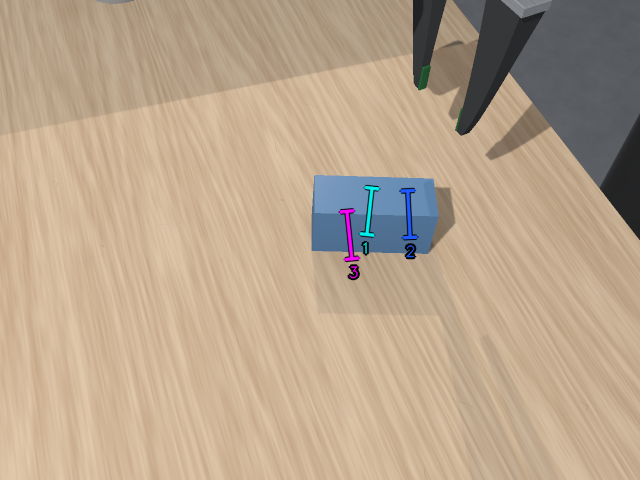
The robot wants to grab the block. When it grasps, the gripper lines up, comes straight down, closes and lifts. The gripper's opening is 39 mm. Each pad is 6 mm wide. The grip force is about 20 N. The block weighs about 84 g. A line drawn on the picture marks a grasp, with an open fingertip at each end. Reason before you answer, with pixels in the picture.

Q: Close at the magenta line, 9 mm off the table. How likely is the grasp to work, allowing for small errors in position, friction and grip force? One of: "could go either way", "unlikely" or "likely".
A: Open fingertips: (346, 211) and (351, 258)
Way in: a finger hits the block at (346, 180).
Answer: unlikely
